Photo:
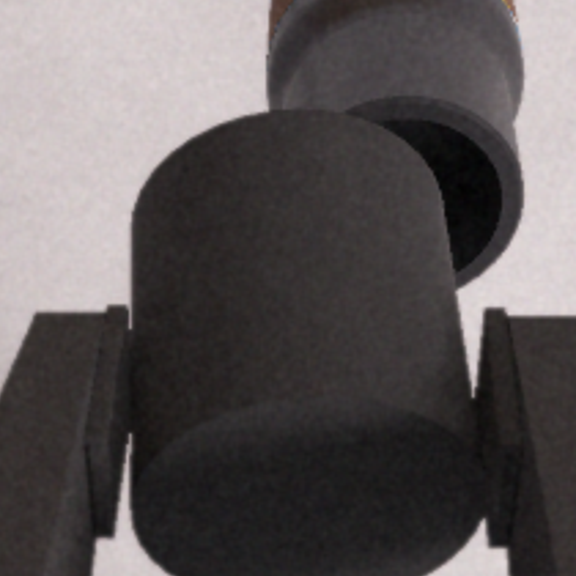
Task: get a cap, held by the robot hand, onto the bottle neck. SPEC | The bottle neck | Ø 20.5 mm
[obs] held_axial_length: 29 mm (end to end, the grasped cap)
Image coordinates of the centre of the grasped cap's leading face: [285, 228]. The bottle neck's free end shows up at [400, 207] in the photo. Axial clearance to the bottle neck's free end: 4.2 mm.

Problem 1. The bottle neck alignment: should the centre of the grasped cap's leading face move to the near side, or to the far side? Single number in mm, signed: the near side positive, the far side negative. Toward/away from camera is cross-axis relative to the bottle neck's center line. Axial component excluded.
-1
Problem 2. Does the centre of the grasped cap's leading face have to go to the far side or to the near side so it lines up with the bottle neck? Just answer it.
far side
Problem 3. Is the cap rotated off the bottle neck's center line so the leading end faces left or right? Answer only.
left
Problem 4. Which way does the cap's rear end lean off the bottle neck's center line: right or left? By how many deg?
right, 4 deg
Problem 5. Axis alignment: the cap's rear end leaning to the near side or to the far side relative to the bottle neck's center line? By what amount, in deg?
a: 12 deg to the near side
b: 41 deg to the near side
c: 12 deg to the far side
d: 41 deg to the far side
c
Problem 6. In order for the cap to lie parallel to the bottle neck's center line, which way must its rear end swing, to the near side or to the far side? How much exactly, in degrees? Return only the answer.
near side, 12 deg
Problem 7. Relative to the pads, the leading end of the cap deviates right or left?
left
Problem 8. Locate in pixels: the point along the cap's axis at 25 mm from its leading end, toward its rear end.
[304, 466]
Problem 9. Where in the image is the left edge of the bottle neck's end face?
[284, 211]
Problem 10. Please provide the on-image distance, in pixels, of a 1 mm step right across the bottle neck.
12.0
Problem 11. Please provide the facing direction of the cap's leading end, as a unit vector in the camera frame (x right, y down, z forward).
[0.00, -0.80, 0.60]
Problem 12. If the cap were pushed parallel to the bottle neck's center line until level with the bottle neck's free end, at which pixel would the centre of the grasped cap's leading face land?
[286, 201]
